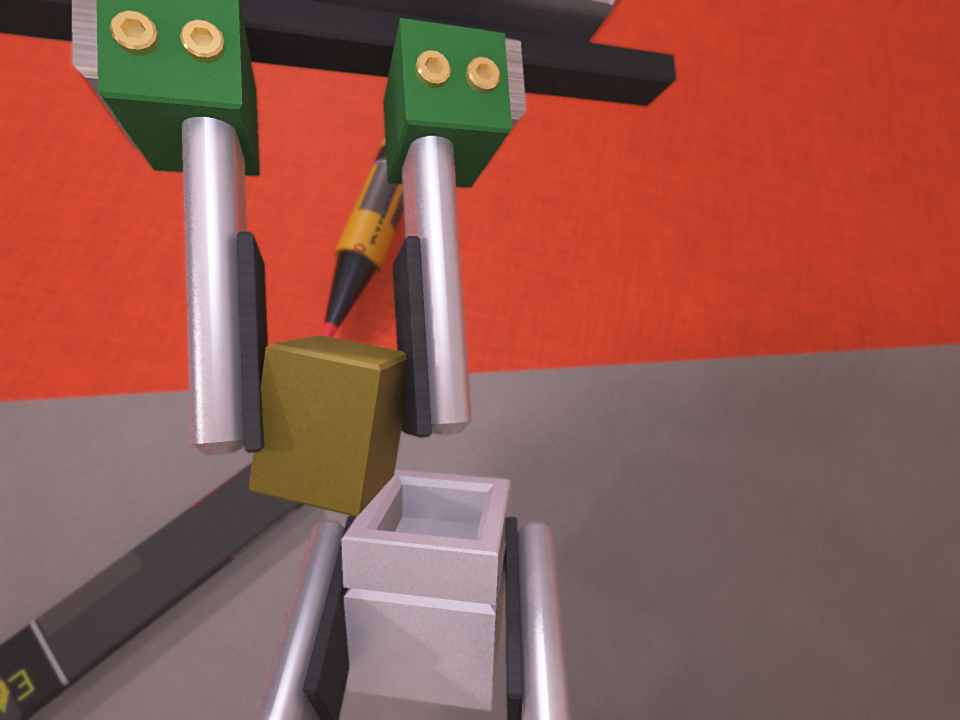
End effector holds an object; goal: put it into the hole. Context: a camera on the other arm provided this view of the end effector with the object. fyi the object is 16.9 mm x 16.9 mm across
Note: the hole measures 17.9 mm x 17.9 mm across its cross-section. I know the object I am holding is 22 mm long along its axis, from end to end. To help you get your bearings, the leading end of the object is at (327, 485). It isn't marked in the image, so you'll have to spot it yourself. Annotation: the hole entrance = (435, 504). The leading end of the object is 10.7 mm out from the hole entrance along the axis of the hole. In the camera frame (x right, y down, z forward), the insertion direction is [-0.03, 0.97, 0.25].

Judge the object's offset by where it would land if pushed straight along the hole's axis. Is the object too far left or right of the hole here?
left
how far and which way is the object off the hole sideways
18.5 mm left
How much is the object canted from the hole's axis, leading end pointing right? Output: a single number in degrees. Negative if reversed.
-9
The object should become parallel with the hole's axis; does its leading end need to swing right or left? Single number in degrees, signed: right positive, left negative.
+9
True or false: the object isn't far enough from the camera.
True
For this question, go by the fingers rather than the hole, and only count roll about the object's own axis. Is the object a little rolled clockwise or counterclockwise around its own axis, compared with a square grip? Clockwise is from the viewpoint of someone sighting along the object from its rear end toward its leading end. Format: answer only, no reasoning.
Clockwise
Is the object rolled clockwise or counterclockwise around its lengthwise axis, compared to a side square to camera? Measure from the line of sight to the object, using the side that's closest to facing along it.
Clockwise
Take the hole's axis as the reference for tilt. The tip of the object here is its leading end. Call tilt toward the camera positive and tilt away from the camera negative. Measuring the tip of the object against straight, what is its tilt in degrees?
+4°
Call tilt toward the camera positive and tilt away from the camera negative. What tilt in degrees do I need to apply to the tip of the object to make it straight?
-4°
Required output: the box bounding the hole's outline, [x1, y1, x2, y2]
[374, 478, 487, 536]
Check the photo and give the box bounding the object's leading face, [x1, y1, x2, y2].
[254, 459, 389, 516]
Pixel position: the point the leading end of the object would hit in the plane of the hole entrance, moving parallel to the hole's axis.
(329, 544)
